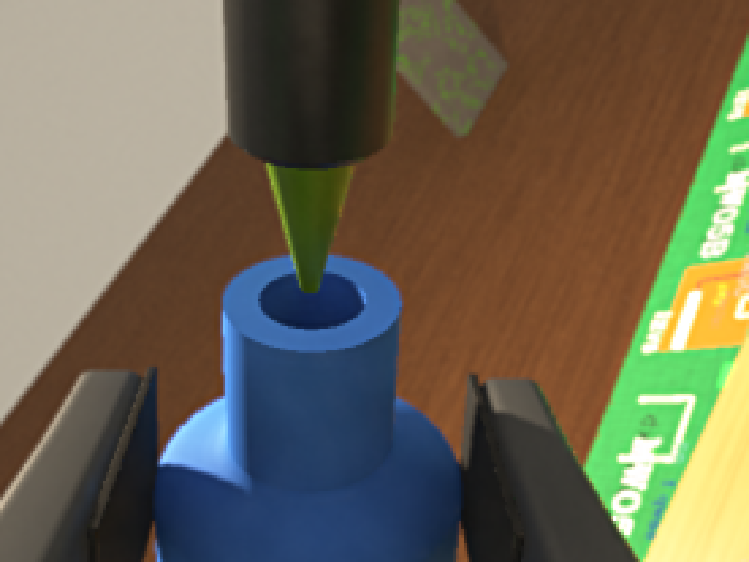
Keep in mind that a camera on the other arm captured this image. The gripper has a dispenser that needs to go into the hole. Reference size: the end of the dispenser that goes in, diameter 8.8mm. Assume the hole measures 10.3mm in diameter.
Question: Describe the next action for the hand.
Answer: It's lined up and straight, so guide it straight in.
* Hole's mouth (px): (312, 298)
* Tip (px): (310, 288)
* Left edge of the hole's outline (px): (258, 298)
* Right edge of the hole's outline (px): (365, 299)
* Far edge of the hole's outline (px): (312, 271)
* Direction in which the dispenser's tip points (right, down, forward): [-0.04, 0.90, 0.44]
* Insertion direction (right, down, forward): [-0.04, 0.90, 0.44]
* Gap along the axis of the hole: 1 mm
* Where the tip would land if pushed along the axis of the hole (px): (309, 300)
